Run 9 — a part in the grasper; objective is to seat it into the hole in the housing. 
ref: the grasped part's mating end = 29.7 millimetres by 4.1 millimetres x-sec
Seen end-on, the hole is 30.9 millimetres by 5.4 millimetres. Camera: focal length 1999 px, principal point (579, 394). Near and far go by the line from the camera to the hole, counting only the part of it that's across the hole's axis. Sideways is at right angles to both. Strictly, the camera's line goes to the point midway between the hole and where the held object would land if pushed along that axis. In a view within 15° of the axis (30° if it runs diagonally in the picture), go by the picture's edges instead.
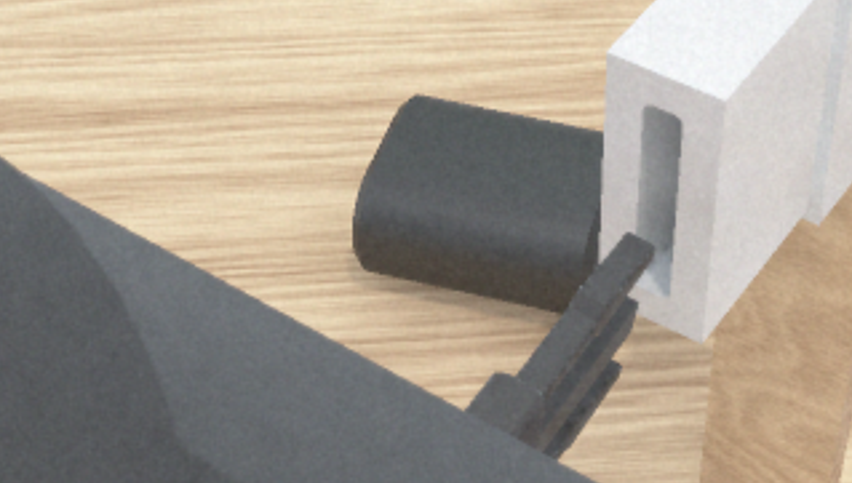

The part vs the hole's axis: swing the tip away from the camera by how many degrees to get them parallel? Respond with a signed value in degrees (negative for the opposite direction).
-1

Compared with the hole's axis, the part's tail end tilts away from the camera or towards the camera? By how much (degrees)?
1° towards

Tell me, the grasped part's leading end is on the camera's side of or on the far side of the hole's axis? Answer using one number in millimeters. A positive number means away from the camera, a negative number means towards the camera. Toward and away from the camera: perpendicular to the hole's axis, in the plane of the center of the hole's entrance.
10.3

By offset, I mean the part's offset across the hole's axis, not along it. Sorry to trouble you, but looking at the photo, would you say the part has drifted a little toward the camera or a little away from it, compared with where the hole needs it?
away

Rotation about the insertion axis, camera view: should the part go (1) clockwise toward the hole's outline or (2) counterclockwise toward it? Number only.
2

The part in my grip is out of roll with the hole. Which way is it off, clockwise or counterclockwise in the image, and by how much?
Clockwise, by 9°.

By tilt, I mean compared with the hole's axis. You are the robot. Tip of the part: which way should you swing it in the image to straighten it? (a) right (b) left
a

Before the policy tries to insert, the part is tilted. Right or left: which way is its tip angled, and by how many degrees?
Left, 2 degrees
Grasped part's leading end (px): (622, 307)
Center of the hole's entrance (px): (656, 205)
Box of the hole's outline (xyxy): [633, 101, 683, 300]
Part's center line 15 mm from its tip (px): (563, 386)
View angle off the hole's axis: 50°
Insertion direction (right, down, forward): [0.53, -0.64, 0.56]
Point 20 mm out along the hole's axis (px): (570, 306)
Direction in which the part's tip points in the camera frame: [0.49, -0.66, 0.57]

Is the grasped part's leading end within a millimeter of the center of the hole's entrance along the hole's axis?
No
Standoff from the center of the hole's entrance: 7.5 mm
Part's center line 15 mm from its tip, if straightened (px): (558, 384)
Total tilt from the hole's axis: 3°
